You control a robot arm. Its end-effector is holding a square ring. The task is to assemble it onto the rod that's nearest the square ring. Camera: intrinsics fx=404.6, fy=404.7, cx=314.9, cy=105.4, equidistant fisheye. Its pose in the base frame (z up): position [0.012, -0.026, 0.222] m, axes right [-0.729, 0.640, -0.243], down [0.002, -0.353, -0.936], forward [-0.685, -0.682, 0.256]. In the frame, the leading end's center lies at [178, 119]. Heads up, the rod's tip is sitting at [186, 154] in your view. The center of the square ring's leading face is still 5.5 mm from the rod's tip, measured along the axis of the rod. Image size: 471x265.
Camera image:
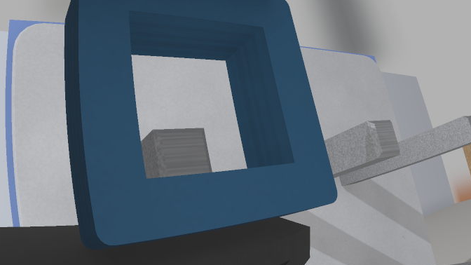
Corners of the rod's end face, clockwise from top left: [162, 133], [201, 132], [209, 174], [169, 178]
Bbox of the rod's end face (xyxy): [162, 132, 209, 178]
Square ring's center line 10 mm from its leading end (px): [209, 92]
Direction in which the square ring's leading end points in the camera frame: [-0.64, 0.35, 0.68]
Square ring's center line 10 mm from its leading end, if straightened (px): [209, 92]
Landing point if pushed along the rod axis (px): [164, 131]
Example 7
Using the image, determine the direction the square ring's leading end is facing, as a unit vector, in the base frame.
[0.00, -1.00, 0.00]
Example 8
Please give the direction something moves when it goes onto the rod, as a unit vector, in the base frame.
[0.00, -1.00, 0.00]
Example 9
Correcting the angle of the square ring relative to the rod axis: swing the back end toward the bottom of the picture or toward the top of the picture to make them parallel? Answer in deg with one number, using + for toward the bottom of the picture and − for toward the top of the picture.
0.0
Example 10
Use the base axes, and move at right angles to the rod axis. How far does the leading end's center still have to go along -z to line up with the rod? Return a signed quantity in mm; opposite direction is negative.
3.6
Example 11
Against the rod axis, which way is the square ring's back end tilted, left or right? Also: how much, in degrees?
0.0 degrees
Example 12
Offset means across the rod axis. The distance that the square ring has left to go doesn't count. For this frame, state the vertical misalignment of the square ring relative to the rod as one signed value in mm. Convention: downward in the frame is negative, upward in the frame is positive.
+2.5 mm
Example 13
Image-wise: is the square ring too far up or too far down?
Too far up
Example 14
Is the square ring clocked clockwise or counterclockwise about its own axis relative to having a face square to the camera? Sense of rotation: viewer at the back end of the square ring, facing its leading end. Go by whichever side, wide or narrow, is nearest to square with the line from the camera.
Clockwise
